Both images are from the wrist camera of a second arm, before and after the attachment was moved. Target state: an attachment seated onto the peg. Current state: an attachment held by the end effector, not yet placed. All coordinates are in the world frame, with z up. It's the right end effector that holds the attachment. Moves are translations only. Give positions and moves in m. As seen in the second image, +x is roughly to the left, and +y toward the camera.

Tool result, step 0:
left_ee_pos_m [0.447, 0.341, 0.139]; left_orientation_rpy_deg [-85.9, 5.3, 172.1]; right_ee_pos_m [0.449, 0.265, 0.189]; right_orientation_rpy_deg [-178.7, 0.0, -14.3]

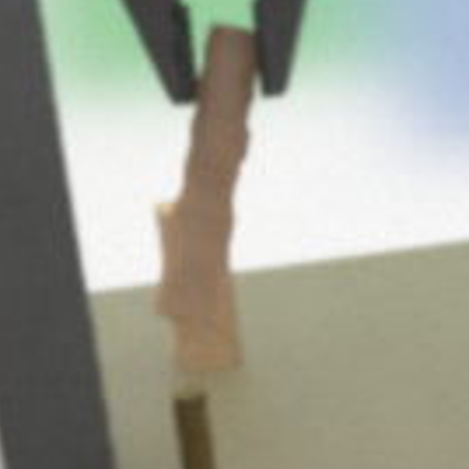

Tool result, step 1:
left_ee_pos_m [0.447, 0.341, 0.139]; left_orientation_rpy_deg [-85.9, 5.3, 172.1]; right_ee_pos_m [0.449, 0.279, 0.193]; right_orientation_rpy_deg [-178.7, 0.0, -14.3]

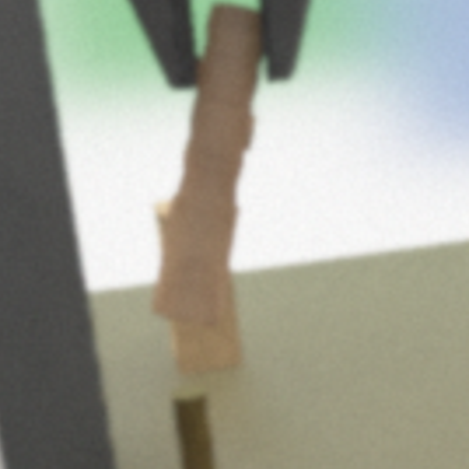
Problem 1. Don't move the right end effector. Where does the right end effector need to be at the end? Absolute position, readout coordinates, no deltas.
[0.449, 0.279, 0.193]
